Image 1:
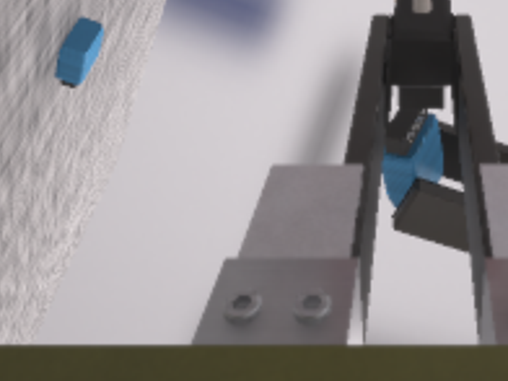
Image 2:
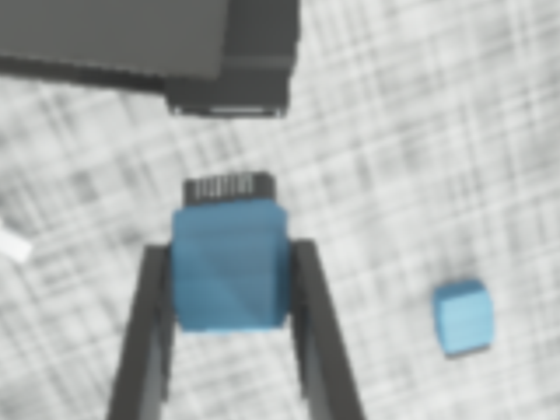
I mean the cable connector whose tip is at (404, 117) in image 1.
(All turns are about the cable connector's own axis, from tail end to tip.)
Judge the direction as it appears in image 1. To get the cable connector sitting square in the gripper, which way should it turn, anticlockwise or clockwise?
Anticlockwise
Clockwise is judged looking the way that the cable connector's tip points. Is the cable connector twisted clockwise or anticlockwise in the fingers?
Anticlockwise
